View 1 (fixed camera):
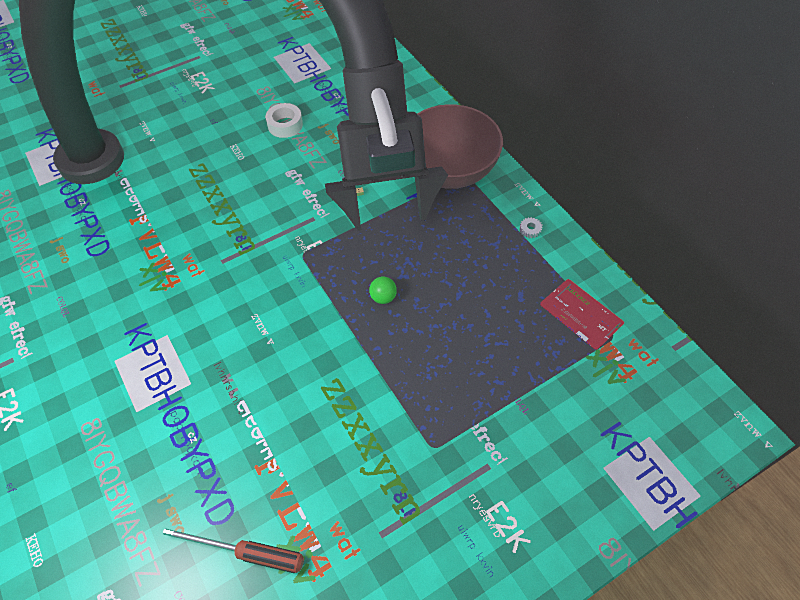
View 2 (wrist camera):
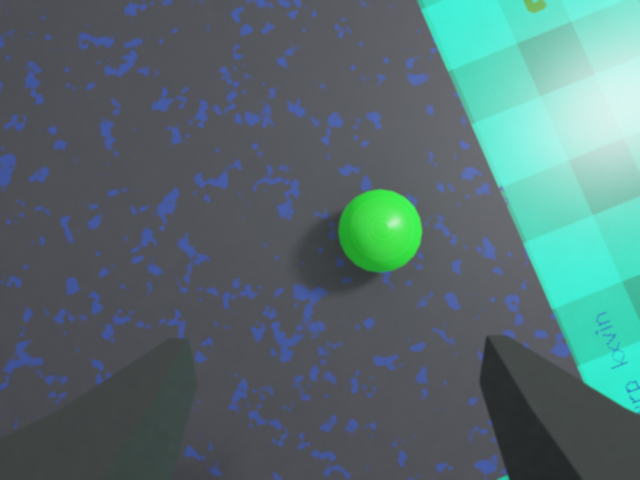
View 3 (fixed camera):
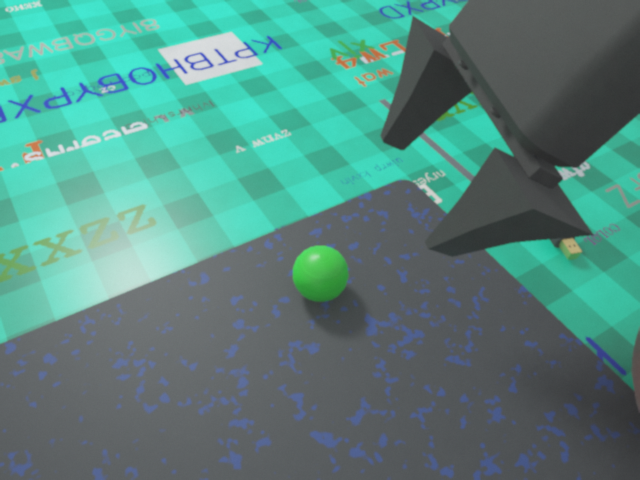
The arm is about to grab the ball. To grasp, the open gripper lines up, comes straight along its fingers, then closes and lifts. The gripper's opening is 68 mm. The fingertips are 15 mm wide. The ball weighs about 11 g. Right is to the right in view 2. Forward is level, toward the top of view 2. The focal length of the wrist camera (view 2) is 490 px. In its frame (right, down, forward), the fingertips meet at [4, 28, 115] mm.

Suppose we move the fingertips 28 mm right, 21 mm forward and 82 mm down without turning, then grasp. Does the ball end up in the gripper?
No
